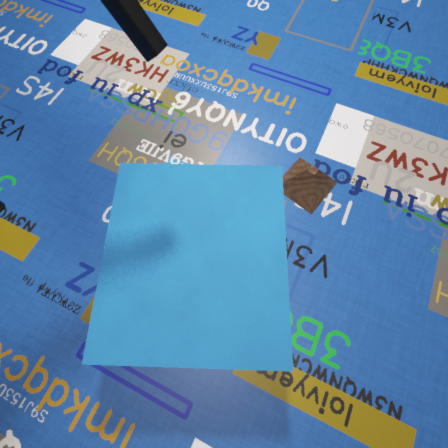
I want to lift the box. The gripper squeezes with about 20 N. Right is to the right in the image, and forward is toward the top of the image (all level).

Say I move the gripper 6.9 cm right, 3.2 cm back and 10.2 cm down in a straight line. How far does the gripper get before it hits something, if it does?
About 10.9 cm
